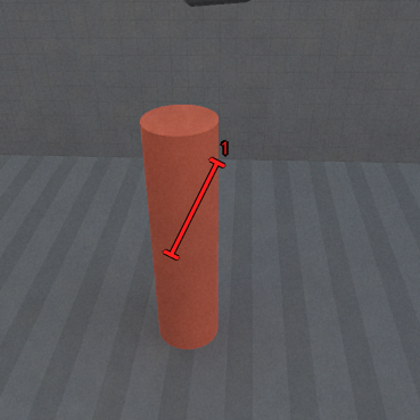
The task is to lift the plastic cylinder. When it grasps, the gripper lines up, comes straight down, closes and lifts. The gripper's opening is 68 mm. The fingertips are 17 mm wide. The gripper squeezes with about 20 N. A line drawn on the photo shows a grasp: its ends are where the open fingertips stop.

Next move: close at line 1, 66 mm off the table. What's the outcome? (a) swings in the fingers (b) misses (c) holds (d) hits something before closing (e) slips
c
